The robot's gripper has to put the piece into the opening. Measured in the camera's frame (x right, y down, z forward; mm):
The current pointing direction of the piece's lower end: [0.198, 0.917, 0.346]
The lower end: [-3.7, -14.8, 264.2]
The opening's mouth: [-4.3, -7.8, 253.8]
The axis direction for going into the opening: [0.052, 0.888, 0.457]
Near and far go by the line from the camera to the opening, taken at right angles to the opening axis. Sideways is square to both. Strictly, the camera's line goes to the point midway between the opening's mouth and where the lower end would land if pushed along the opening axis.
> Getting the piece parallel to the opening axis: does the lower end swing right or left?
left

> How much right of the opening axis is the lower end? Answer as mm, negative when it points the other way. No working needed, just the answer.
+1.1

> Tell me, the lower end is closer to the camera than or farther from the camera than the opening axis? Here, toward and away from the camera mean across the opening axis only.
farther

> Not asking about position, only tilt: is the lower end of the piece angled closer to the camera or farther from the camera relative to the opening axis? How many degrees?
closer, 7 degrees
